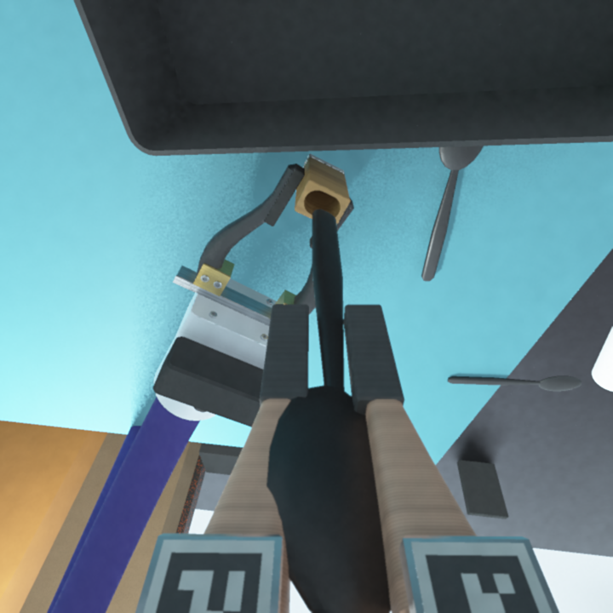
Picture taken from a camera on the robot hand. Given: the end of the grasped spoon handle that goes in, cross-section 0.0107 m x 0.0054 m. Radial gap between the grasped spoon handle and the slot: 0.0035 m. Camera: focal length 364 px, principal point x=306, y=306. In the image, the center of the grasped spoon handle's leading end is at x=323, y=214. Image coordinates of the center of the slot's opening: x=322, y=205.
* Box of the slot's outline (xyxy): [303, 190, 340, 220]
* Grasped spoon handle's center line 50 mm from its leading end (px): x=327, y=279
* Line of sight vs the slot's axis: 22.6°
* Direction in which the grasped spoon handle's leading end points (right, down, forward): [0.01, -0.62, 0.79]
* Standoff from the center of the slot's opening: 15.9 mm
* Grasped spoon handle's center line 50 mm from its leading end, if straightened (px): x=327, y=279
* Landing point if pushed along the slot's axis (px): x=322, y=199
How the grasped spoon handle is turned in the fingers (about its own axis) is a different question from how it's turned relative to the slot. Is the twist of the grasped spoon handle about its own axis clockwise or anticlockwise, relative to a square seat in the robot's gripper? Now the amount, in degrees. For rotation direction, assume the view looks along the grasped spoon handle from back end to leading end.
Clockwise, 25.9°
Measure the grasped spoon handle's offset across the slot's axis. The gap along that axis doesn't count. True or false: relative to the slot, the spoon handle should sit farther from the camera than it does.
True
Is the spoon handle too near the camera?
Yes
